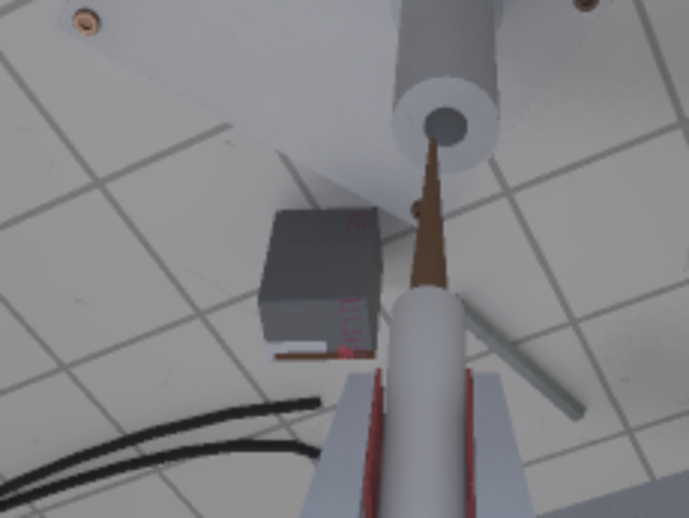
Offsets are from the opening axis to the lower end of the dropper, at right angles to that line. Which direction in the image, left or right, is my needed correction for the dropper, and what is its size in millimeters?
Right, 2.2 mm
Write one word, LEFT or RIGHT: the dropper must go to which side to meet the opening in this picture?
RIGHT
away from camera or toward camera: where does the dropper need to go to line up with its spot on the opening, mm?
away from camera, 1.1 mm
